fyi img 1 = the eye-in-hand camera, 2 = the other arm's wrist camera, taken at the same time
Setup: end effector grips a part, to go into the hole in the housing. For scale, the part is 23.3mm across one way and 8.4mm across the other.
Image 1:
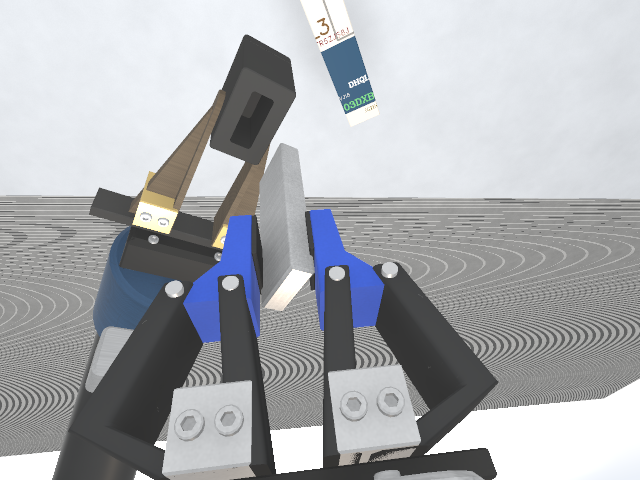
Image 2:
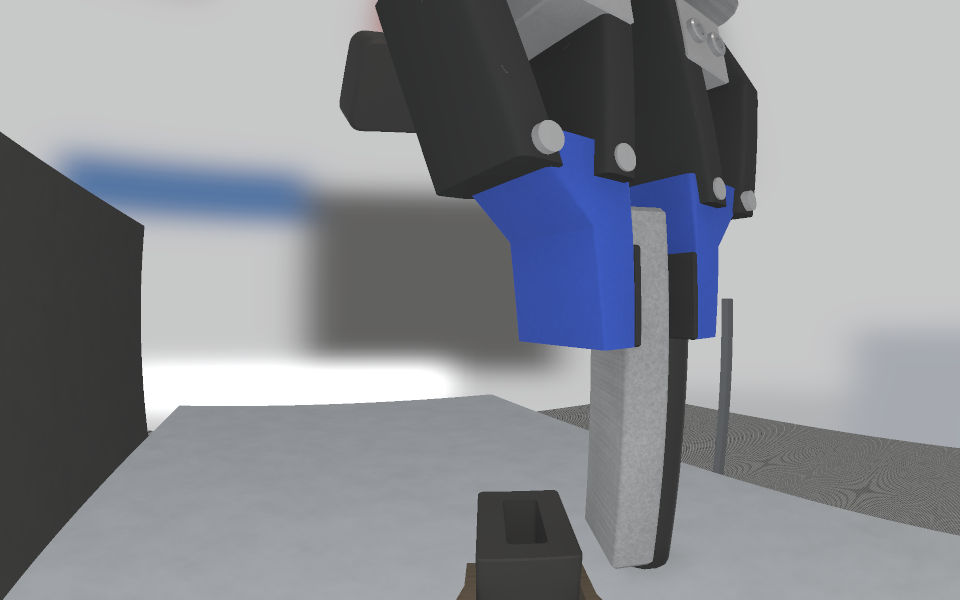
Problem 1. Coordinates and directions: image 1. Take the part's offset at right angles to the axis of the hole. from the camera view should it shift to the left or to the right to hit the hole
to the left
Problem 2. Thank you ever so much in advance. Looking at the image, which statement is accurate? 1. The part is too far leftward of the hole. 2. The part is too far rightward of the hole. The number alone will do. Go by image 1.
2
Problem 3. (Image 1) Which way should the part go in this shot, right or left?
It should go left.
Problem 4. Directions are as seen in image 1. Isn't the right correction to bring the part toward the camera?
Yes
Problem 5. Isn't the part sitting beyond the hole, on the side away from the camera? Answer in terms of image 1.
Yes
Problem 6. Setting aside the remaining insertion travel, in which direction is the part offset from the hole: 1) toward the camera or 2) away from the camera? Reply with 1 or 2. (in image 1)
2
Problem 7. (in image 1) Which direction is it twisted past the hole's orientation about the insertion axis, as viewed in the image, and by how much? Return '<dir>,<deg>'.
counterclockwise,2
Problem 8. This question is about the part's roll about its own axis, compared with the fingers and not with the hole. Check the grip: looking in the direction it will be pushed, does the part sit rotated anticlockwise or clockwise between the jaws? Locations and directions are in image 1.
It sits rotated clockwise between the jaws.
